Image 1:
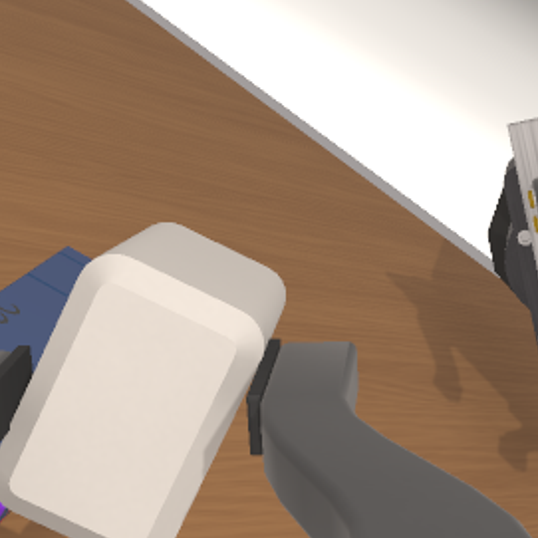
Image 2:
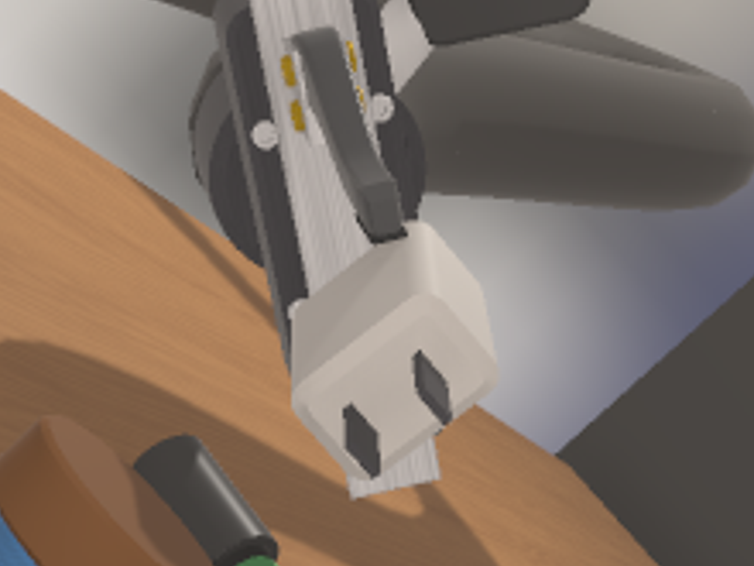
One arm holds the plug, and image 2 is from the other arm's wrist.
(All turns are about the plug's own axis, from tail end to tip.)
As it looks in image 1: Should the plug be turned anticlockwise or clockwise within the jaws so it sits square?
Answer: anticlockwise
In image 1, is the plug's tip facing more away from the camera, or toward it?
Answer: away
